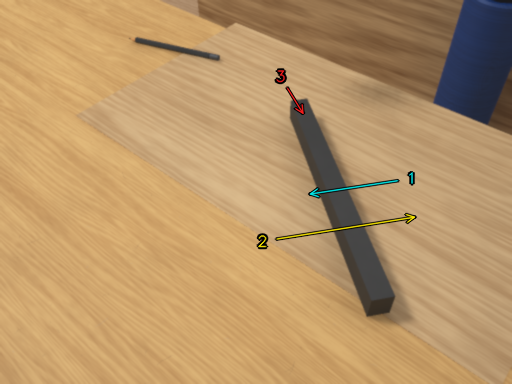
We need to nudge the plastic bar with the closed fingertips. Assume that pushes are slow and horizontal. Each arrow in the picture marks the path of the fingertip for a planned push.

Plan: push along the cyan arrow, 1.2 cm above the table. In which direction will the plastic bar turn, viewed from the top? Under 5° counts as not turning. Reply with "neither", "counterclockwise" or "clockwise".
clockwise

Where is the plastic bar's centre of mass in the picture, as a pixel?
[331, 189]
